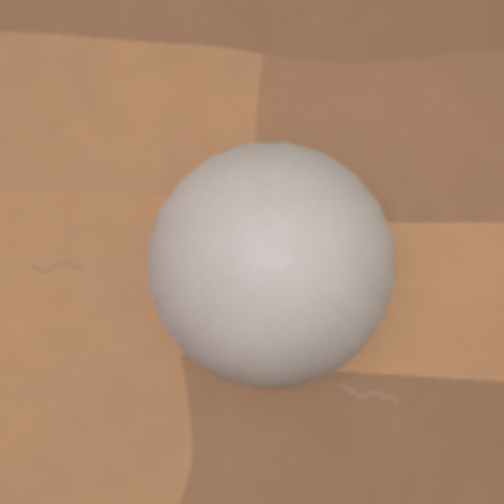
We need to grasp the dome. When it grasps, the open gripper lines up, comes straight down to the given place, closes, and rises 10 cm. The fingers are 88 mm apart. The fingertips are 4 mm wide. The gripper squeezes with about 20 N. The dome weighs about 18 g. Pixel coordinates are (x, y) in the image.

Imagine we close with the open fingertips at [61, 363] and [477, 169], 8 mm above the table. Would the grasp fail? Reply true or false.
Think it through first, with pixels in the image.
Way in: clear.
The fingers overlap it by 17 mm from their tips.
Width at the pads: 45 mm
Once gripped, the pads press on it about 20° from head-on.
Weight: about 18 g
Center of mass: [273, 263], 1 mm horizontally from the middle of where it's gripped
The pads can hold that.
Answer: false
